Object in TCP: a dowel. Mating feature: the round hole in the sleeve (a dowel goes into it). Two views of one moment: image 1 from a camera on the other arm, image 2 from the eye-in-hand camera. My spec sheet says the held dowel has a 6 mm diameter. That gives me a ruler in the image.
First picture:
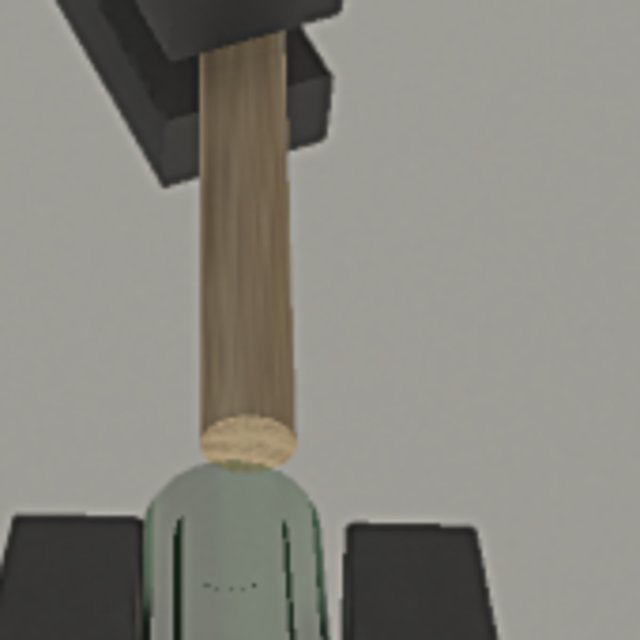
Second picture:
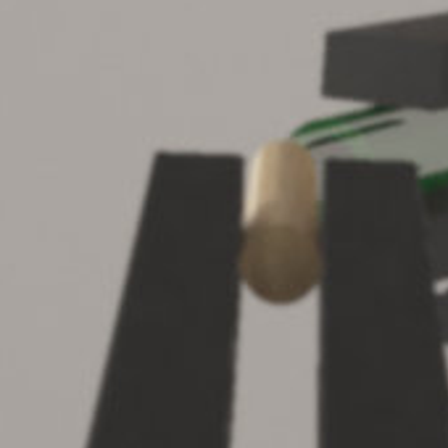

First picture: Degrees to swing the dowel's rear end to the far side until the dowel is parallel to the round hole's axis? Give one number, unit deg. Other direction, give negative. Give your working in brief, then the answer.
Tip at [248, 445]
30 mm back along its center line: [243, 92]
If it were straight, that would be at [239, 232]
The difference has a component of 154.4 px to the near side
At about 12.81 px/mm, that's 154.4 / 12.81 = 12.1 mm
Its rear end leans asin(12.1 / 30) = 24° that way, so its tip points to the far side
=> +24
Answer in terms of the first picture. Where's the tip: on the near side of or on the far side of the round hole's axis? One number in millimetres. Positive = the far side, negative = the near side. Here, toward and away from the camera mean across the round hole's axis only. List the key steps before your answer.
The first picture: tip at [248, 445], round hole at [231, 538]
The second picture: tip at [284, 171], round hole at [327, 171]
Let g be the gap along the axis, d the offset away from the first picture's camera, and s the offset to the right in the first picture
s ≈ 1.3 mm
In the first picture it looks 5.7 mm out along the axis: 0.54 g - 0.84 d + 0.01 s = 5.7
In the second picture it looks 4.0 mm out along the axis: 0.4 g + 0.83 d - 0.4 s = 4.0
Solving: g = 10.9 mm, d = 0.2 mm
=> +0.2
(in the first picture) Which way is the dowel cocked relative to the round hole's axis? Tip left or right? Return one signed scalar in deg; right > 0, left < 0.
-1
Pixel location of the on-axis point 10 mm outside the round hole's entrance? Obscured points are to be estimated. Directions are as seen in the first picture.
[228, 450]
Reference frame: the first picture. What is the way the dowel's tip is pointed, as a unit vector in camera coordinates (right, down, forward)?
[0.01, 0.73, -0.69]
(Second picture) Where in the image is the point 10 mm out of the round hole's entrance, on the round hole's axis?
[287, 183]
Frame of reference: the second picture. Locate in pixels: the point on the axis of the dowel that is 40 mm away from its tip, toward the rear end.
[281, 256]
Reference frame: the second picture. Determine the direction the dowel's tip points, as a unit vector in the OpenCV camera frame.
[0.02, 0.01, 1.00]
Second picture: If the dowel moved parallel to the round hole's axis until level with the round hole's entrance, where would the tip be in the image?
[327, 158]
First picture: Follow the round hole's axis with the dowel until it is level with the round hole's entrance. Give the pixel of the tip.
[252, 539]
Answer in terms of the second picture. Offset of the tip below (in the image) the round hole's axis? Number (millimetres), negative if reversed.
-1.2
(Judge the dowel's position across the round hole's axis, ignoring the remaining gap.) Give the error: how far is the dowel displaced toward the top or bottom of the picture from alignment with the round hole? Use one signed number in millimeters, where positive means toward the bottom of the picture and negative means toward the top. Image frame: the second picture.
-1.2 mm
